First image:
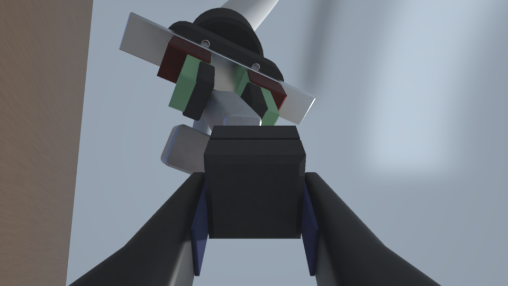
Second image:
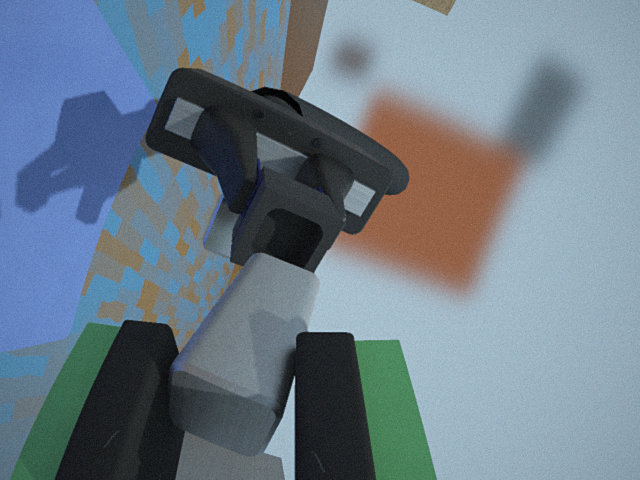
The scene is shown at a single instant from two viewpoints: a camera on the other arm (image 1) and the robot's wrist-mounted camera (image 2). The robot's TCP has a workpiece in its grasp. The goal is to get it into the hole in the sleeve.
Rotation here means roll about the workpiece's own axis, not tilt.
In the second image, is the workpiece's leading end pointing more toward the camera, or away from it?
Away

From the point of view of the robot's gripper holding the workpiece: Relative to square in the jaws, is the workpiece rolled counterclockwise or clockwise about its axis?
Clockwise

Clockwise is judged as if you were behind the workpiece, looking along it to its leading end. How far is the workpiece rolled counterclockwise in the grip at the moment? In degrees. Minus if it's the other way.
-17

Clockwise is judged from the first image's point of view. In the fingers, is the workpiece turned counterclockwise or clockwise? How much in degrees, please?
Counterclockwise, 17°

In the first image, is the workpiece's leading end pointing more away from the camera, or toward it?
Toward
